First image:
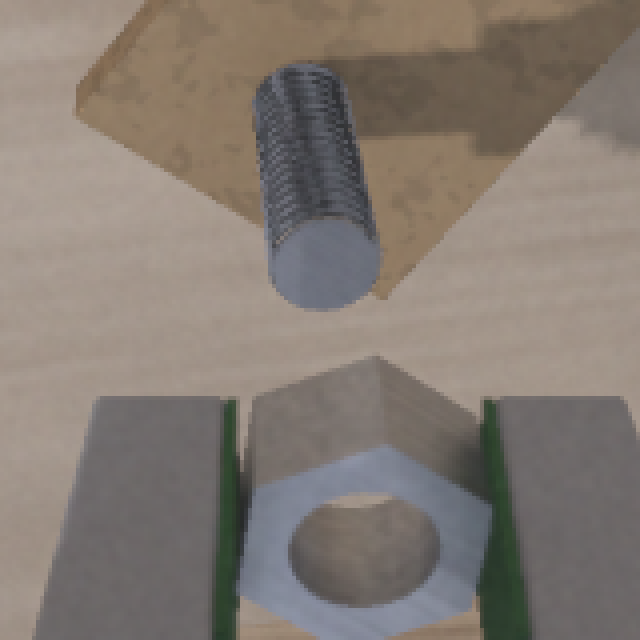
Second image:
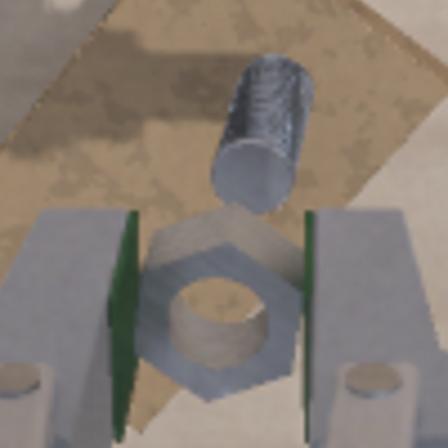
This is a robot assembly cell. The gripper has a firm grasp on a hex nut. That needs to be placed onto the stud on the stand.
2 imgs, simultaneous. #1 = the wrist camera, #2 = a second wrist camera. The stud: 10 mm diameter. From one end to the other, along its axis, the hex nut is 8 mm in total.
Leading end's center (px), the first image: [355, 453]
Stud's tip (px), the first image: [325, 267]
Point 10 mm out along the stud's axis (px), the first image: [338, 349]
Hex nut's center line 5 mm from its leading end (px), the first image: [360, 509]
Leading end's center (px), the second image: [225, 279]
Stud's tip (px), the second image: [251, 179]
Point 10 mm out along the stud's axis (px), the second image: [240, 221]
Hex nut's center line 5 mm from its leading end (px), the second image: [221, 305]
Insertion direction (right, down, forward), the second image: [0.08, -0.34, 0.94]
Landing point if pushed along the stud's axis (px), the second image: [251, 184]
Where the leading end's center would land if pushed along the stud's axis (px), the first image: [326, 261]
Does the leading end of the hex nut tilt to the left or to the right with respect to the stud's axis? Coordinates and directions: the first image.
Right
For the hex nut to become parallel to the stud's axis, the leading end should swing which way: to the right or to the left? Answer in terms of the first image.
Left
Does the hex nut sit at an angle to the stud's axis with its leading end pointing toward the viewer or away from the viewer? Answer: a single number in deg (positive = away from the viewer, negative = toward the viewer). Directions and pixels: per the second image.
1
